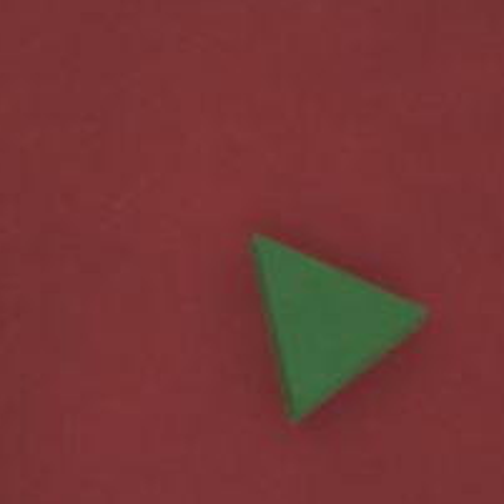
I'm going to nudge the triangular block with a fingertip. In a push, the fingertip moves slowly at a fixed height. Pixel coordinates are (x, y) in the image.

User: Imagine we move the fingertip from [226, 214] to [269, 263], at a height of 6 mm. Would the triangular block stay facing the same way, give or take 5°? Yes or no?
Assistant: Yes
